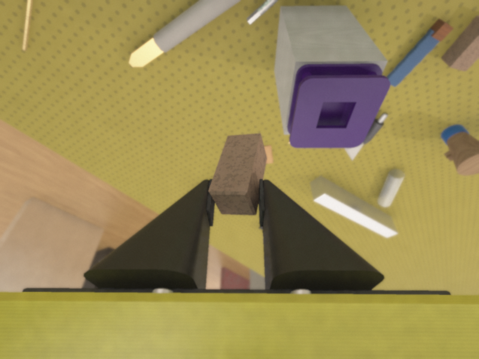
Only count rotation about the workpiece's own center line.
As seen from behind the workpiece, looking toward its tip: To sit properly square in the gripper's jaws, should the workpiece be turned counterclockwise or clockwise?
Clockwise
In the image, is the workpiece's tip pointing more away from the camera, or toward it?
Away
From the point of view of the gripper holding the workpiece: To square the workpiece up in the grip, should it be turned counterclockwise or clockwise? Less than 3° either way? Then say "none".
Clockwise
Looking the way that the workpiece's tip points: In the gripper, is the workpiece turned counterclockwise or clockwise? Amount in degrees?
15° counterclockwise
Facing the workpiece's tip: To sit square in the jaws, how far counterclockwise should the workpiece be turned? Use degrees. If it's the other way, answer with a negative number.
+15
